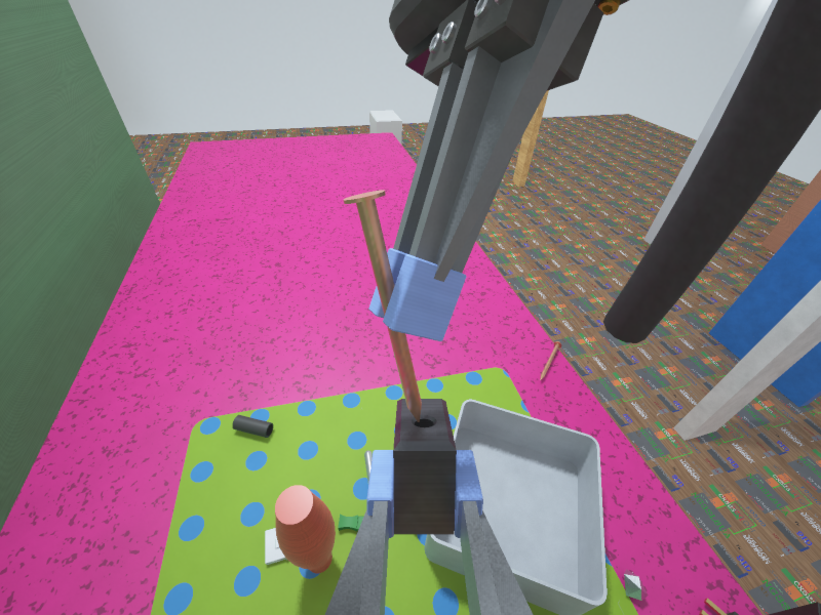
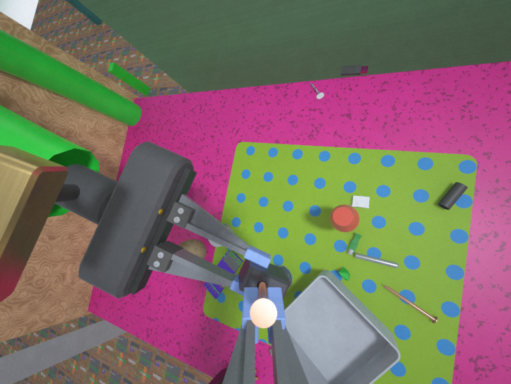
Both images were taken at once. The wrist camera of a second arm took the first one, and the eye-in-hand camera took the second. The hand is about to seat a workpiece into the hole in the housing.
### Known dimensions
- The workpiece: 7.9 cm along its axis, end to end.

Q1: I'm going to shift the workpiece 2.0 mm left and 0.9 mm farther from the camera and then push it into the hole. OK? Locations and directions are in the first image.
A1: No. That move goes the wrong way. Swing the workpiece's back end 11° right and 13° farther from the camera, pivoting on its tip. Shift the workpiece 2.0 mm right and 0.9 mm farther from the camera. Then push it straight in.
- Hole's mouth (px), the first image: [424, 421]
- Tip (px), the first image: [418, 421]
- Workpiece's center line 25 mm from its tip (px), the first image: [404, 362]
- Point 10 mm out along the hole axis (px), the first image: [424, 394]
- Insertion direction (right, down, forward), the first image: [0.00, 0.98, 0.20]
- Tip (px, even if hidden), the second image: [262, 283]
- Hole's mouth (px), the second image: [262, 286]
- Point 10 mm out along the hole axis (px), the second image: [263, 292]
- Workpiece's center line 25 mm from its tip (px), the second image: [262, 290]
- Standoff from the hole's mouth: 0.2 mm
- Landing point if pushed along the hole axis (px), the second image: [262, 283]
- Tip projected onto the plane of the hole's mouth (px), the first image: [418, 422]
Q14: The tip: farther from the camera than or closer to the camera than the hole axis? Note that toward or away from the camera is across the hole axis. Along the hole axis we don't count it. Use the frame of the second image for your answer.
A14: Closer
